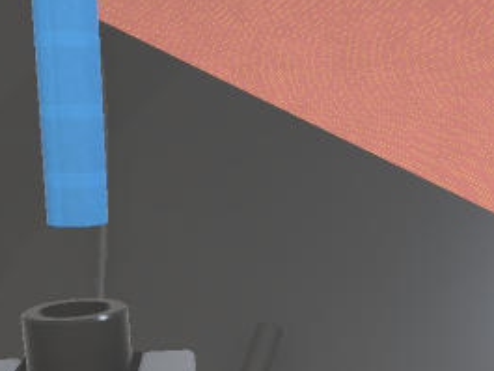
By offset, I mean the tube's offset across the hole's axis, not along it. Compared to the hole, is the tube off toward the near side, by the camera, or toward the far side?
Toward the far side, 4 mm.
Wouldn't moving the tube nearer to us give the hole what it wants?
Yes
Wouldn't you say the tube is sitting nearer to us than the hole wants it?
No
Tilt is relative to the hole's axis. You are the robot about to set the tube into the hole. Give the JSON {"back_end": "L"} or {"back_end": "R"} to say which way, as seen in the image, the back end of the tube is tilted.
{"back_end": "R"}
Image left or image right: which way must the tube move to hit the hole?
Image left
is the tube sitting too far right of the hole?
yes
